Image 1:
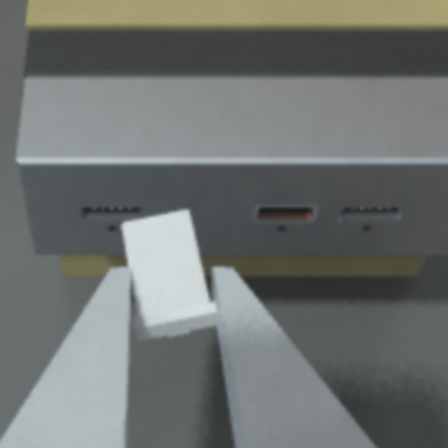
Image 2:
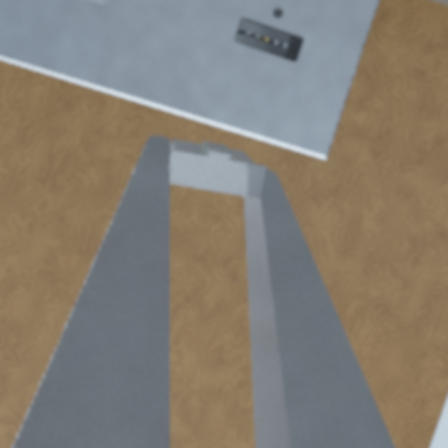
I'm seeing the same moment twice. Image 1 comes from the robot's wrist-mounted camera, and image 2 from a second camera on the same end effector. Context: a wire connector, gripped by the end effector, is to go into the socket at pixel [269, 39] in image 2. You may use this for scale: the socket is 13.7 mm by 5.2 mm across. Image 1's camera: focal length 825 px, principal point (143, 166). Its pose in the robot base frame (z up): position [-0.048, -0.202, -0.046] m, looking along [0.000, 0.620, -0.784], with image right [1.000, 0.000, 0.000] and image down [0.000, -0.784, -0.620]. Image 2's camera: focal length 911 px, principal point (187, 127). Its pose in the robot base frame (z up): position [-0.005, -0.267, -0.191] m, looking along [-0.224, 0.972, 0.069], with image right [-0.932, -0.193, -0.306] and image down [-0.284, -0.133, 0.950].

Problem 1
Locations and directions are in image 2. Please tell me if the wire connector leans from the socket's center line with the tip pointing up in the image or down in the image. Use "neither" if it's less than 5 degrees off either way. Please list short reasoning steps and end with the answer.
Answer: Tip at (205, 157)
20 mm back along its center line: (215, 172)
If it were straight, that would be at (233, 179)
The difference has a component of 6.7 px up in the image
At about 6.4 px/mm, that's 6.7 / 6.4 = 1.0 mm
Its rear end leans asin(1.0 / 20) = 3° that way, so its tip points down in the image
So: neither

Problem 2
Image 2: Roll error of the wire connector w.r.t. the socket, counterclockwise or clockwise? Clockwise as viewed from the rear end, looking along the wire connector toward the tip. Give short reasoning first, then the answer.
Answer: Across its tip, its midline runs from (169, 151) to (242, 163)
Matched to the socket, that would run from (170, 146) to (240, 168)
So it's rolled about 8° counterclockwise
So: counterclockwise

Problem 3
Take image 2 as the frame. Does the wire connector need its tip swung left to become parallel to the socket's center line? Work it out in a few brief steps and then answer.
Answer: Tip at (205, 157)
20 mm back along its center line: (215, 172)
If it were straight, that would be at (233, 179)
The difference has a component of 18.1 px left
At about 6.34 px/mm, that's 18.1 / 6.34 = 2.9 mm
Its rear end leans asin(2.9 / 20) = 8° that way, so its tip points right
So: yes

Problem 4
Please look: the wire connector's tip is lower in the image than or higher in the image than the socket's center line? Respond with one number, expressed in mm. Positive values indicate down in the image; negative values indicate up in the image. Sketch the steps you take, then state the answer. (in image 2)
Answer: Tip at (205, 157), socket at (269, 39)
Gap along the axis ≈ 18.6 mm
Pushed straight in, it lands at (185, 141)
Its miss has a component of 100.6 px down in the image
Scale that way ≈ 5.1 px/mm
Offset = 100.6 / 5.1 = 19.7 mm
So: +19.7

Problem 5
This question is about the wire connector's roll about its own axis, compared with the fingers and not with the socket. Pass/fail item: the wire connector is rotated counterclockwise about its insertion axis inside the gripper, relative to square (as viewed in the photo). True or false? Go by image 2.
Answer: True

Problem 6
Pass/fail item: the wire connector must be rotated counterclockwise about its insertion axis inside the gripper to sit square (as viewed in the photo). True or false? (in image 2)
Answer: False

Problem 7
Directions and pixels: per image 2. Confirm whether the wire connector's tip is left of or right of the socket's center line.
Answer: left

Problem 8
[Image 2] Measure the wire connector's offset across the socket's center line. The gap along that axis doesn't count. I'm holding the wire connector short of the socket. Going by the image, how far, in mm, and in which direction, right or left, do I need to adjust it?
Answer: 16.7 mm, right
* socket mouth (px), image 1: (111, 213)
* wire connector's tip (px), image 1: (156, 221)
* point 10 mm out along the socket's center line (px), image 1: (110, 251)
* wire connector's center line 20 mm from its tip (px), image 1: (174, 315)
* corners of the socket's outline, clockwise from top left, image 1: (80, 207), (141, 207), (141, 220), (82, 220)
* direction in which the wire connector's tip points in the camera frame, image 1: [-0.15, -0.78, 0.61]
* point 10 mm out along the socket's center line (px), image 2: (284, 41)
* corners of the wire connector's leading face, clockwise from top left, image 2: (171, 138), (244, 151), (239, 176), (167, 163)
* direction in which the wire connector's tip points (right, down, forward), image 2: [-0.05, -0.08, 1.00]
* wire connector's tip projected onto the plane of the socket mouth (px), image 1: (155, 146)

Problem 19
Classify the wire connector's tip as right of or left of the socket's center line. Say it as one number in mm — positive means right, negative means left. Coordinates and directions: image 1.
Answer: +9.3
